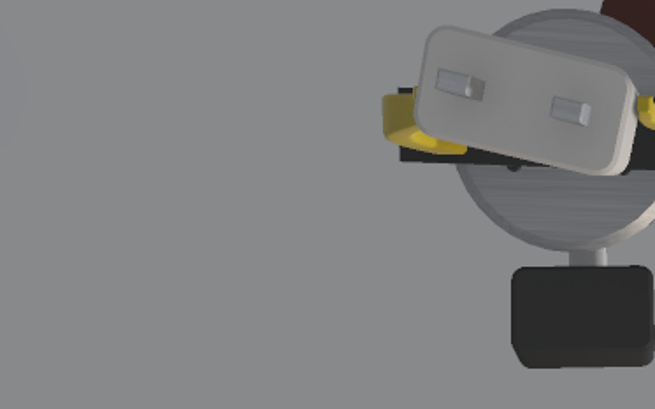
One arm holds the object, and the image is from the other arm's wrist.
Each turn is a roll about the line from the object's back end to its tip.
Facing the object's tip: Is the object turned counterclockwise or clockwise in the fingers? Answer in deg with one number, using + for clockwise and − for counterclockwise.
11
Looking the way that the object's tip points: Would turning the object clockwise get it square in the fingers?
yes
